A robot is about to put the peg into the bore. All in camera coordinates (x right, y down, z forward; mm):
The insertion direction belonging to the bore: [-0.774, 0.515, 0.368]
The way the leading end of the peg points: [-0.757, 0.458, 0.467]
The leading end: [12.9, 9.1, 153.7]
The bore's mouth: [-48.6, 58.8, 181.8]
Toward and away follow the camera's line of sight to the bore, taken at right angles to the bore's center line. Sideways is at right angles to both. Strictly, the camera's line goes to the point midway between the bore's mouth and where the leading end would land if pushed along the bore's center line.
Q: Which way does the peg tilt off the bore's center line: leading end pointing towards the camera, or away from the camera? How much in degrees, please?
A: away, 5.9°
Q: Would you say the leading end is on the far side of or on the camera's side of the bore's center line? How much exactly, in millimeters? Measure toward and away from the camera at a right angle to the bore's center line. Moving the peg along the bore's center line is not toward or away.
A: far side, 2 mm
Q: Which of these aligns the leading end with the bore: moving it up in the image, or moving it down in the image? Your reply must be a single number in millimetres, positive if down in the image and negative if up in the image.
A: +8
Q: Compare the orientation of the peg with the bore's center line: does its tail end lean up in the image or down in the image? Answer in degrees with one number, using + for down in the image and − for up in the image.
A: +3.0
